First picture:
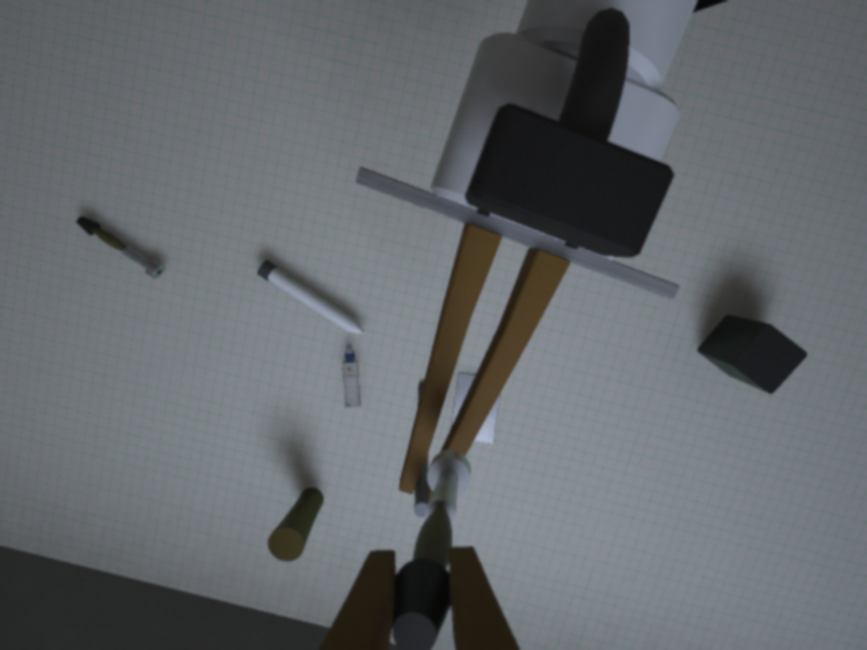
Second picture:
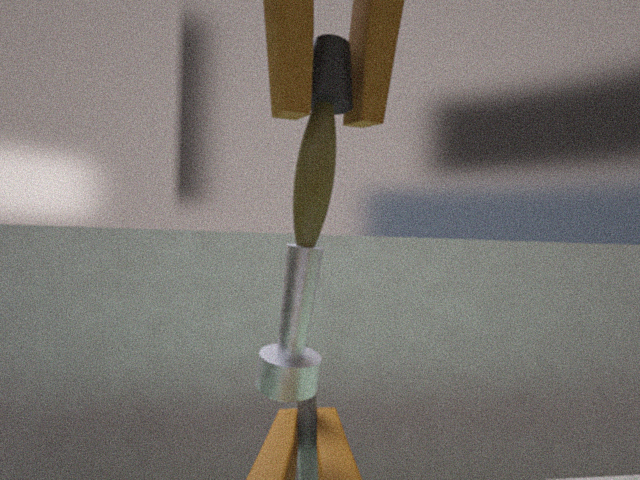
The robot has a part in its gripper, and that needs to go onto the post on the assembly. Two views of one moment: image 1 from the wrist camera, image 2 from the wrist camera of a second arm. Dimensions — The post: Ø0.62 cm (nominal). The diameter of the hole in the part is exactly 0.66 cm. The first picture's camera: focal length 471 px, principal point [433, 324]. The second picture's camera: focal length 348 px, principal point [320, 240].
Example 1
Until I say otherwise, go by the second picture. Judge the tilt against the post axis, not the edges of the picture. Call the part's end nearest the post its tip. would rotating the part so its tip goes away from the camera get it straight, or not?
no

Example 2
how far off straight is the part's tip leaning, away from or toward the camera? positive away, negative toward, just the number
+3°

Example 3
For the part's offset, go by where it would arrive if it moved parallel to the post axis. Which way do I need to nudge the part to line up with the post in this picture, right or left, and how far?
Right, 5.5 mm

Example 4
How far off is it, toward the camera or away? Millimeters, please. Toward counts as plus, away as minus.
+20.2 mm

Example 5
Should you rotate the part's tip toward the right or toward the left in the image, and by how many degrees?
Toward the right, 9°

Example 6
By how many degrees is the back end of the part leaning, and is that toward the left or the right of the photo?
9°, toward the right.

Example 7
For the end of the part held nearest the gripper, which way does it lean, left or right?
right
